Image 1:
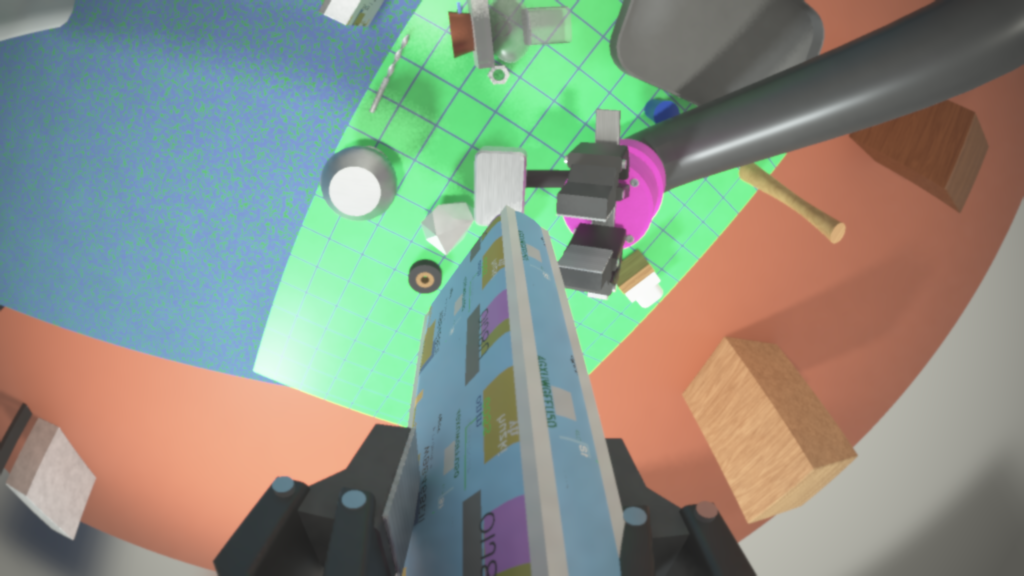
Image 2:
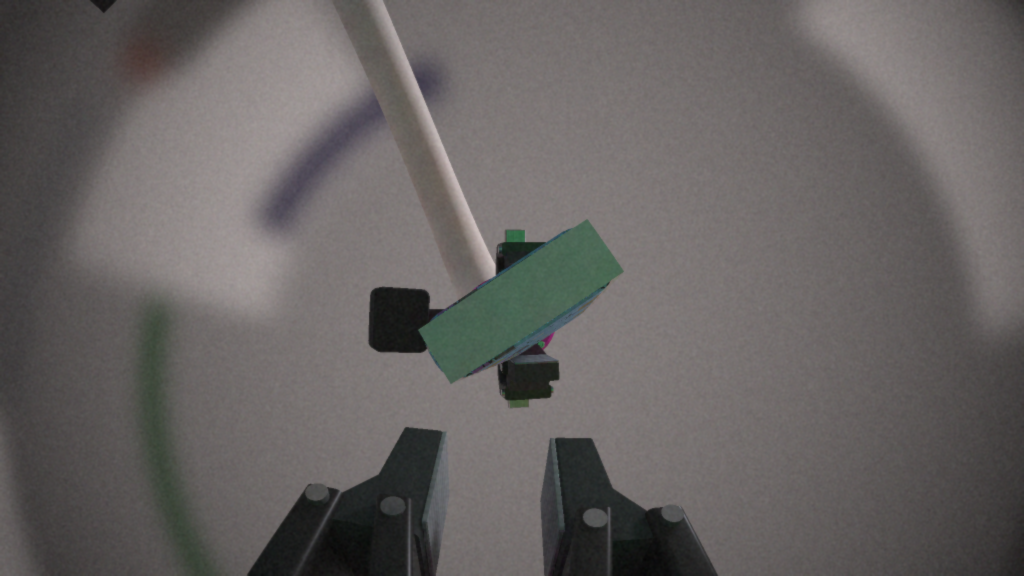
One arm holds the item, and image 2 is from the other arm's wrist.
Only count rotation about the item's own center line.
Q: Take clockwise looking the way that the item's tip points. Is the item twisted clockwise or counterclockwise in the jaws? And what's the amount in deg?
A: clockwise, 32°
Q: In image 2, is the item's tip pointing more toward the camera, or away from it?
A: toward
